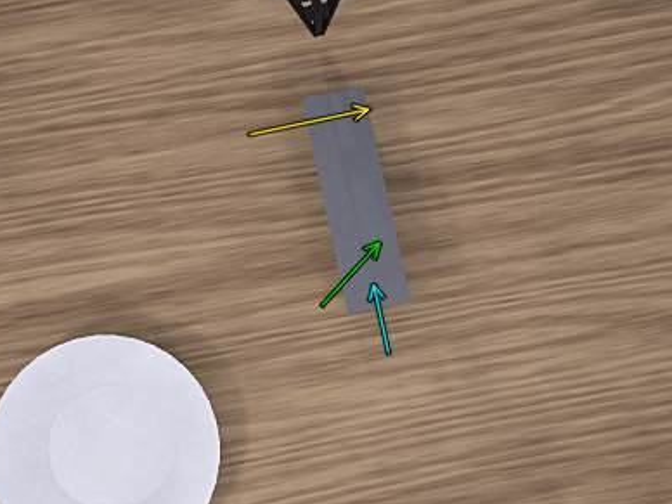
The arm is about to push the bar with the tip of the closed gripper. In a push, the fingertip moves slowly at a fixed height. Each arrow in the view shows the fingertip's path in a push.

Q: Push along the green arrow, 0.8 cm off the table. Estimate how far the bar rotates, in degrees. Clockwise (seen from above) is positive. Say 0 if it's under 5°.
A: -26
